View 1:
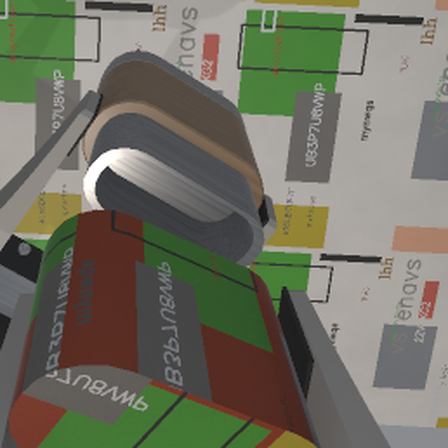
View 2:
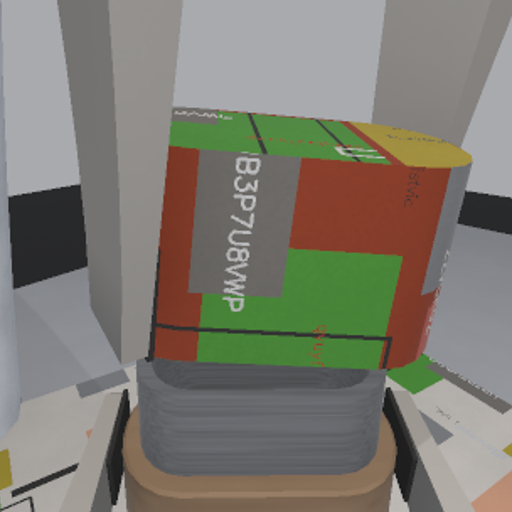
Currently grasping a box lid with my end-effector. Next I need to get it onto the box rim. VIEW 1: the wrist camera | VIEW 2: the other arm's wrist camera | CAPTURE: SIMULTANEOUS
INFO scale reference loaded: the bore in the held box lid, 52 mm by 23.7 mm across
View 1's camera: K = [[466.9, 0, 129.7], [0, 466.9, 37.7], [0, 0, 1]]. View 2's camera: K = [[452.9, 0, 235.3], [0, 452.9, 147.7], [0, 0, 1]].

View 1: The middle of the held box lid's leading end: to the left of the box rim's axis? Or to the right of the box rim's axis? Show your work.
Leading end at (159, 281), box rim at (174, 214)
Gap along the axis ≈ 15.2 mm
Pushed straight on, it lands at (159, 234)
Its miss has a component of 15.0 px to the left
Scale that way ≈ 3.88 px/mm
Offset = 15.0 / 3.88 = 3.9 mm
=> left
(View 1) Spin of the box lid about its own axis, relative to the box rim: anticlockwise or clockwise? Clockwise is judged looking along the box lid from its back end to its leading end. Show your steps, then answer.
Across its leading end, its midline runs from (51, 235) to (256, 323)
Matched to the box rim, that would run from (53, 232) to (254, 325)
So it's rolled about 2° anticlockwise
=> anticlockwise
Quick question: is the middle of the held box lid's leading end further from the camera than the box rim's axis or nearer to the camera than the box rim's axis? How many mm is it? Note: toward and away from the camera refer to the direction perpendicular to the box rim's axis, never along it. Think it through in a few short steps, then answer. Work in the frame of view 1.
View 1: leading end at (159, 281), box rim at (174, 214)
View 2: leading end at (267, 310), box rim at (260, 352)
Let g be the gap along the axis, d the offset away from view 1's camera, and s the offset to the right in view 1
s ≈ -3.9 mm
In view 1 it looks 14.4 mm out along the axis: 0.63 g + 0.78 d + 0.02 s = 14.4
In view 2 it looks 6.9 mm out along the axis: 0.77 g - 0.5 d + 0.4 s = 6.9
Solving: g = 15.1 mm, d = 6.4 mm
=> 6.4 mm further
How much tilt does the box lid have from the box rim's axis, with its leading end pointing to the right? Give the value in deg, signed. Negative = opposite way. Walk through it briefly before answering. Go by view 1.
Leading end at (159, 281)
30 mm back along its center line: (170, 430)
If it were straight, that would be at (157, 424)
The difference has a component of 13.4 px to the right
At about 5.91 px/mm, that's 13.4 / 5.91 = 2.3 mm
Its back end leans asin(2.3 / 30) = 4° that way, so its leading end points to the left
=> -4
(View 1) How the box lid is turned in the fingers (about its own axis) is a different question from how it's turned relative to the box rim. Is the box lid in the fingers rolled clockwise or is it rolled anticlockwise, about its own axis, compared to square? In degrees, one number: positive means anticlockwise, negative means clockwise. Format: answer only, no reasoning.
-30
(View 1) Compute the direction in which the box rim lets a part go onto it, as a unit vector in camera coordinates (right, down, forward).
[0.07, -0.31, 0.95]
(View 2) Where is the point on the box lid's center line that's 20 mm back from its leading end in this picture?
(281, 207)
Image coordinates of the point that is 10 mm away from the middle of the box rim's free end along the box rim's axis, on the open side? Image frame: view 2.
(261, 310)
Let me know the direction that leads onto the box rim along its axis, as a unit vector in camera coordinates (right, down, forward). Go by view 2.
[-0.01, 0.96, 0.27]
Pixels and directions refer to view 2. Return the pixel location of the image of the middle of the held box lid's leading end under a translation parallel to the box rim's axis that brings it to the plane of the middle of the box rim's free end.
(265, 380)
